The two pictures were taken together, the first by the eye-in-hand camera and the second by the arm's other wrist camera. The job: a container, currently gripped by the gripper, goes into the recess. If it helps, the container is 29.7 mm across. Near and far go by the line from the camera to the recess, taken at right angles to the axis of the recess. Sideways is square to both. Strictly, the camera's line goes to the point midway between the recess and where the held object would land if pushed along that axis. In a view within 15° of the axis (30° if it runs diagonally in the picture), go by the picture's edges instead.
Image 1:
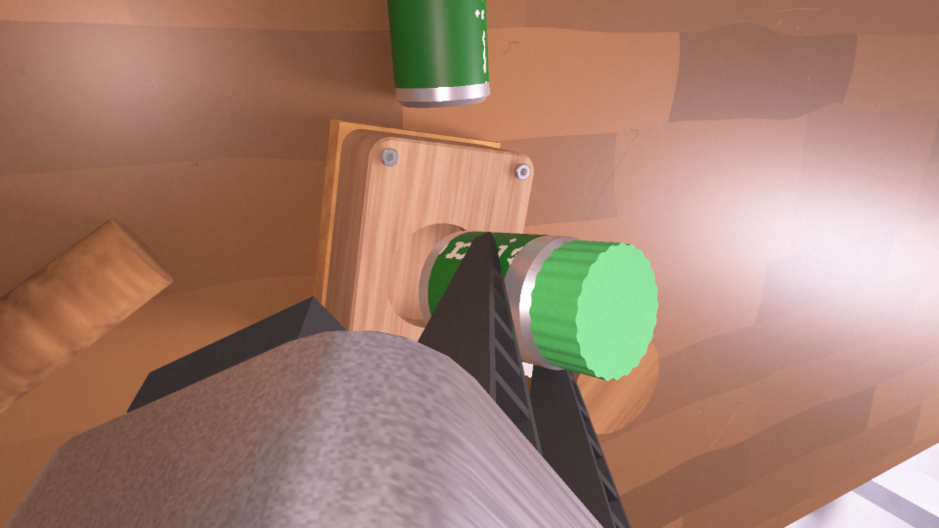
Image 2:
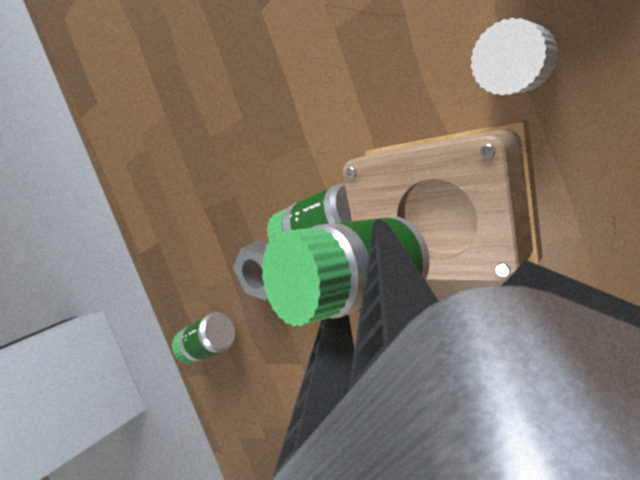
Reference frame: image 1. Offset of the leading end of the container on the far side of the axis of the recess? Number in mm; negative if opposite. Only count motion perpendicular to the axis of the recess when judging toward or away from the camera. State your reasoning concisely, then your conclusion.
Image 1: leading end at (458, 286), recess at (437, 276)
Image 2: leading end at (399, 256), recess at (435, 220)
Let g be the gap along the axis, d the offset away from image 1's camera, and s the offset downward in image 1
s ≈ -1.1 mm
In image 1 it looks 6.1 mm out along the axis: 0.53 g + 0.85 d = 6.1
In image 2 it looks 18.0 mm out along the axis: 0.45 g - 0.75 d - 0.48 s = 18.0
Solving: g = 24.9 mm, d = -8.4 mm
Answer: -8.4
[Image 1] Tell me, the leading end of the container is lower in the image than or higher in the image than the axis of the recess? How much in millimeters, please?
1.1 mm higher
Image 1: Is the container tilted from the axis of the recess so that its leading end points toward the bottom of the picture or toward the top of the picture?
down
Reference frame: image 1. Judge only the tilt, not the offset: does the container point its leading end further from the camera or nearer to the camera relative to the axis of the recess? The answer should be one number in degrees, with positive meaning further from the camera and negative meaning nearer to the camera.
-4
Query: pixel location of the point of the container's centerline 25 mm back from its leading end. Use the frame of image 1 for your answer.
(527, 297)
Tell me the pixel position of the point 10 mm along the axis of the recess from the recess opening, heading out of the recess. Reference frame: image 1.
(452, 286)
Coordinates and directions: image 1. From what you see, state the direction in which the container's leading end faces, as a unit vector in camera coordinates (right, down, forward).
[-0.65, -0.07, 0.75]
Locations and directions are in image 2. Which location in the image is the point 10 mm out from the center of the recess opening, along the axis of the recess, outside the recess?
(425, 227)
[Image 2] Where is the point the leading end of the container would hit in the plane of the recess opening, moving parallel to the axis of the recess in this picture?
(426, 236)
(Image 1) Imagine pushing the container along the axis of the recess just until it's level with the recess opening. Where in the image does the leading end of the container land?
(419, 260)
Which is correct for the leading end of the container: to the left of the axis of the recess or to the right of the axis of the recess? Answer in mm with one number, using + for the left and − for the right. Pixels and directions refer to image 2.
3.1
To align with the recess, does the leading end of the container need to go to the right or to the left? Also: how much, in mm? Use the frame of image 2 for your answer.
3.1 mm right
